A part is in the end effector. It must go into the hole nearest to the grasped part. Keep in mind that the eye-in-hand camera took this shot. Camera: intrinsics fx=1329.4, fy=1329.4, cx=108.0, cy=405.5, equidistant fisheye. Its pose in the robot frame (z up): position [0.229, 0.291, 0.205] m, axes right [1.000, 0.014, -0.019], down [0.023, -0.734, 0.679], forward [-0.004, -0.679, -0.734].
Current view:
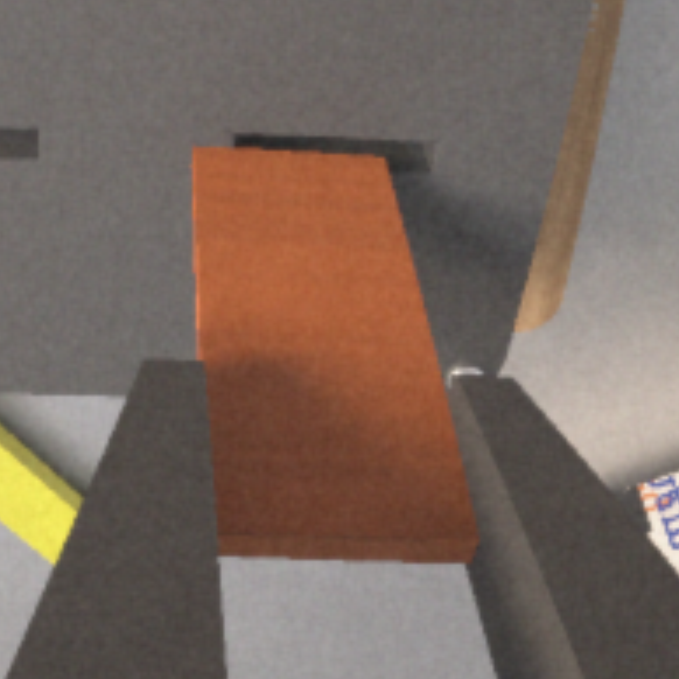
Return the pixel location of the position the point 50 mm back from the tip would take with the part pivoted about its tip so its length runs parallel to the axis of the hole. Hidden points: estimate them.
[334, 459]
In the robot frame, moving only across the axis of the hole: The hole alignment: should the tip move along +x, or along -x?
+x
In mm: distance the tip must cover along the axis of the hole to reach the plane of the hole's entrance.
0.4 mm
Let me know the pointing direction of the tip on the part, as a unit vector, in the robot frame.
[0.02, -0.04, -1.00]
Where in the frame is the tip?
[288, 161]
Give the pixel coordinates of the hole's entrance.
[335, 154]
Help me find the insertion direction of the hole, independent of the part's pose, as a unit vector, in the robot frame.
[0.00, 0.00, -1.00]
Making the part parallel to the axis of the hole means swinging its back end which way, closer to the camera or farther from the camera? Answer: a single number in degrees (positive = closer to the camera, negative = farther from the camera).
-2
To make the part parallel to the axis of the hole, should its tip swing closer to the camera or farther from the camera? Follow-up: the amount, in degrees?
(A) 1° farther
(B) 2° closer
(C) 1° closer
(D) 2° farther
B
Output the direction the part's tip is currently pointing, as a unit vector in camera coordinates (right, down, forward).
[0.03, -0.65, 0.76]
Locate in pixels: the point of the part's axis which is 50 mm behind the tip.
[329, 444]
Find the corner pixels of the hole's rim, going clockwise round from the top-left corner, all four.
[236, 135], [437, 144], [431, 174], [233, 166]
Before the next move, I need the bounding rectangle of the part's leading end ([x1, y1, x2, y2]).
[191, 145, 384, 177]
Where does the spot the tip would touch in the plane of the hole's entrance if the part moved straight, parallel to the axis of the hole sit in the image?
[287, 159]
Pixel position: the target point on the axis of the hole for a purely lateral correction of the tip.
[336, 156]
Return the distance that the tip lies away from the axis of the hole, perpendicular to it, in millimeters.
5.8 mm
